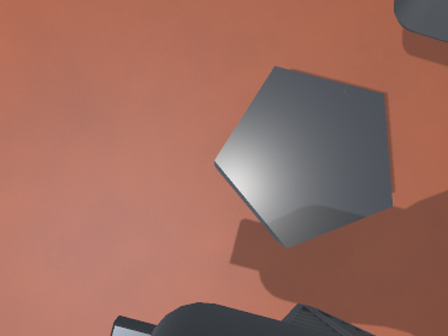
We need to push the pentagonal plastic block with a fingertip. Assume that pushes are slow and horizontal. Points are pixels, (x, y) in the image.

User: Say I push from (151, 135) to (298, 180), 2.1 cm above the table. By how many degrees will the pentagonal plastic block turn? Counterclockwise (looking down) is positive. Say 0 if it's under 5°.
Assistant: 28
